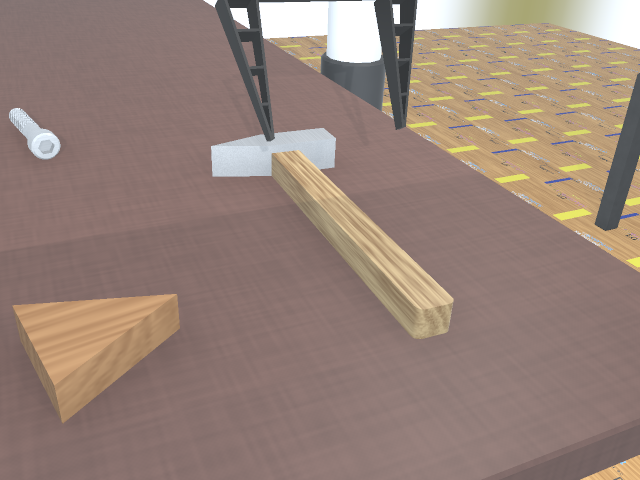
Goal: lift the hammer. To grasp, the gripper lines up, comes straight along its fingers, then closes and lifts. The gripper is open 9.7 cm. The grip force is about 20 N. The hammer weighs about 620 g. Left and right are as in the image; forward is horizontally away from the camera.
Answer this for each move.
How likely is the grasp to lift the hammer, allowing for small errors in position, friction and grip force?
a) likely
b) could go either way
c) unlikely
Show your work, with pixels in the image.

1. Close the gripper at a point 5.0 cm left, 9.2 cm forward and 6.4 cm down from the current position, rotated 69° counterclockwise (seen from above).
Open fingertips: [270, 187] and [279, 144]
Their height above the table: 0.7 cm
Way in: clear.
The fingers overlap it by 2.7 cm from their tips.
Width at the pads: 5.0 cm
Once gripped, the pads press on it about 10° from head-on.
Weight: about 620 g
Center of mass: [290, 160]
The pads can hold that.
Answer: a
